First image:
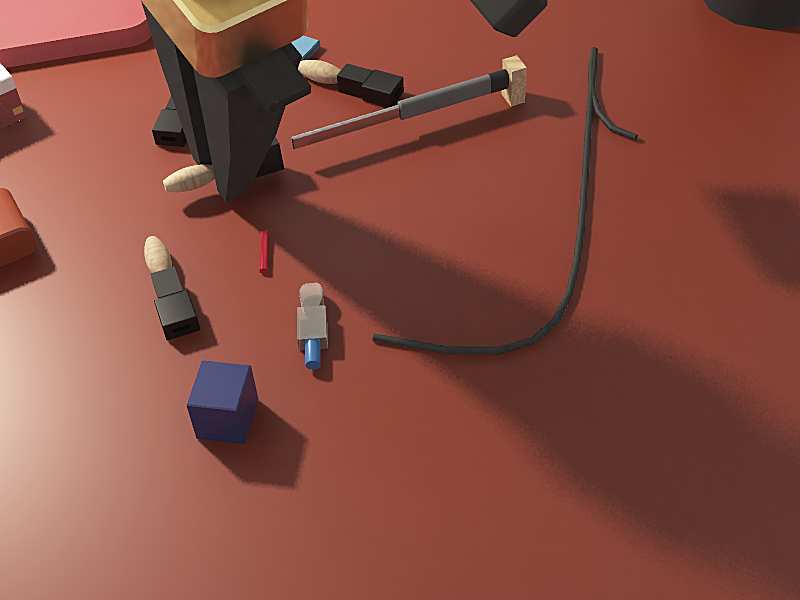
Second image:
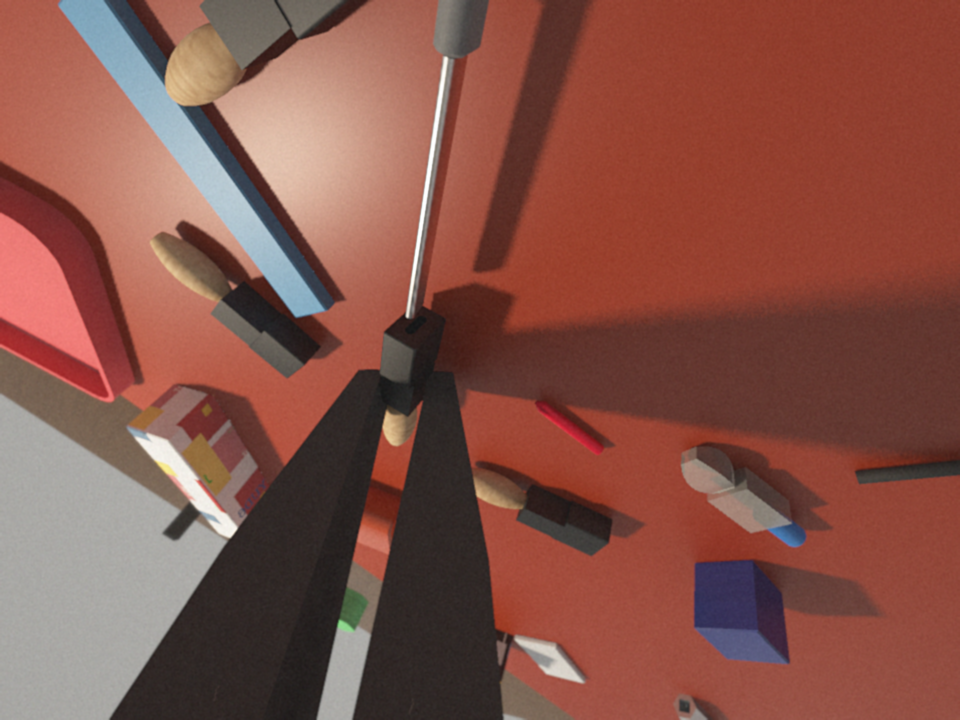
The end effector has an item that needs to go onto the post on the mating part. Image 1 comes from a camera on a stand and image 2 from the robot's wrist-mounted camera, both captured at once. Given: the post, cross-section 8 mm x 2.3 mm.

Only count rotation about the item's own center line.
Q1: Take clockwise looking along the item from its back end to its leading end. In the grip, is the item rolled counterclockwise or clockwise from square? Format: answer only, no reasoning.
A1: Counterclockwise
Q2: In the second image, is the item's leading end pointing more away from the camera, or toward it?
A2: Toward
